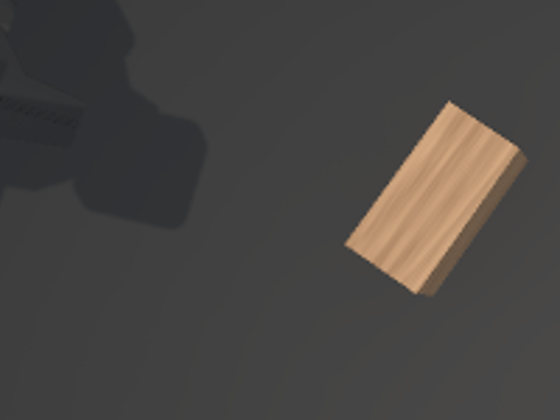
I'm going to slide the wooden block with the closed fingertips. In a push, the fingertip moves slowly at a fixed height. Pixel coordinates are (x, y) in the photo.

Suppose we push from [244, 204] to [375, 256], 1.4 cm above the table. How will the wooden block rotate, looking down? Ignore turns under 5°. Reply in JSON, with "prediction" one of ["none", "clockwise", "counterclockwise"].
{"prediction": "counterclockwise"}
